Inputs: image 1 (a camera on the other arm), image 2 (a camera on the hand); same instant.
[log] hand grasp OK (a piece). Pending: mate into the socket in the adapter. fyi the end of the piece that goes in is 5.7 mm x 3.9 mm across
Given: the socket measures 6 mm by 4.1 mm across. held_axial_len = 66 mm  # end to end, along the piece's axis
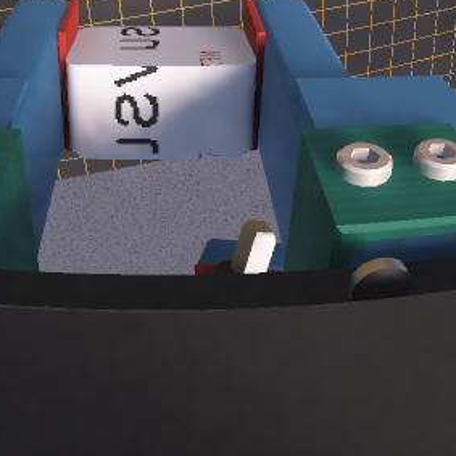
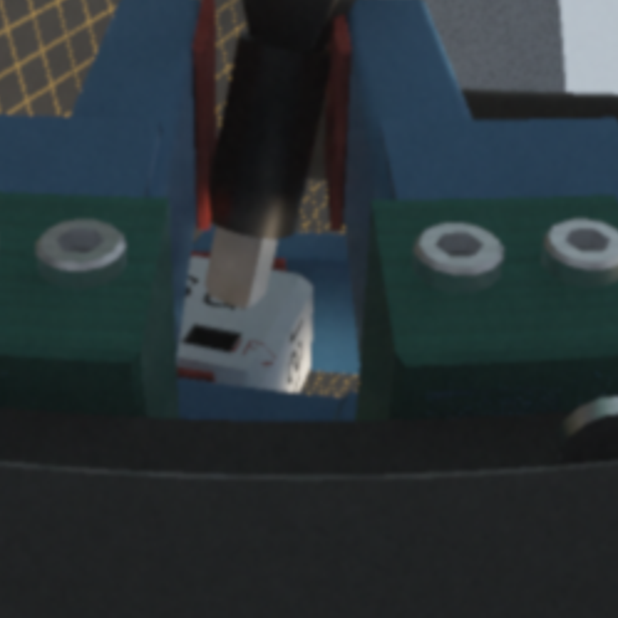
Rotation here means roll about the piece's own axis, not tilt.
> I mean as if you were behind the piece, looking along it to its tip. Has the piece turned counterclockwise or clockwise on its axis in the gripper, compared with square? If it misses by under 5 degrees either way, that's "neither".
Clockwise

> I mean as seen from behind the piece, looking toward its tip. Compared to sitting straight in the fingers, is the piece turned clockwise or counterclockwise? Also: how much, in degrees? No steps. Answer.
Clockwise, 27 degrees

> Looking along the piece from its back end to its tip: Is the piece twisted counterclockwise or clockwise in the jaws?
Clockwise
